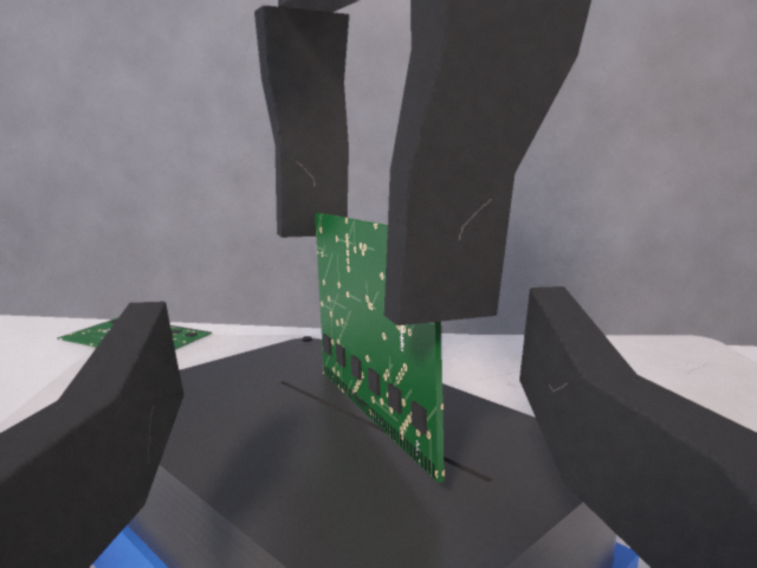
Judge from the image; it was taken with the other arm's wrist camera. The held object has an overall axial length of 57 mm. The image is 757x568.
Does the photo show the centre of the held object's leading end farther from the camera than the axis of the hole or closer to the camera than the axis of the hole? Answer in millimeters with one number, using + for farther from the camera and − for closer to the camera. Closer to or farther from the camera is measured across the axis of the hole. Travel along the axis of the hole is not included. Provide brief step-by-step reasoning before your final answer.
Lower end at (370, 416), hole at (369, 423)
Gap along the axis ≈ 3.1 mm
Pushed straight in, it lands at (370, 426)
Its miss has a component of 2.8 px closer to the camera
Scale that way ≈ 1.56 px/mm
Offset = 2.8 / 1.56 = 1.8 mm
Final answer: -1.8
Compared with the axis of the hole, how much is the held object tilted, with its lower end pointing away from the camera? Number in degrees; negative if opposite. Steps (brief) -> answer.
If it were straight, the held object would be seen about 64° from end-on
It's seen about 67° from end-on
Its tail end leans 67 - 64 = 3° farther from the camera, so its lower end points closer to the camera
Final answer: -3
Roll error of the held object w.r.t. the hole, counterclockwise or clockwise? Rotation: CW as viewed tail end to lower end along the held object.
clockwise
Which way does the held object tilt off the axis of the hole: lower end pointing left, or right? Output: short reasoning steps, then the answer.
Lower end at (370, 416)
50 mm back along its center line: (364, 245)
If it were straight, that would be at (372, 246)
The difference has a component of 8.8 px left
At about 3.65 px/mm, that's 8.8 / 3.65 = 2.4 mm
Its tail end leans asin(2.4 / 50) = 3° that way, so its lower end points right
Final answer: right
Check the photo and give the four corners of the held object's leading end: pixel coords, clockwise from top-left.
(325, 375), (329, 375), (439, 478), (433, 479)
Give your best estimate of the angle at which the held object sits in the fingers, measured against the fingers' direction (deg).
6
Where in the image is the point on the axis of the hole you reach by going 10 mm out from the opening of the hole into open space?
(369, 391)
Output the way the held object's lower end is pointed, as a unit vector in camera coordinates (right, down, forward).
[0.04, 0.98, 0.18]
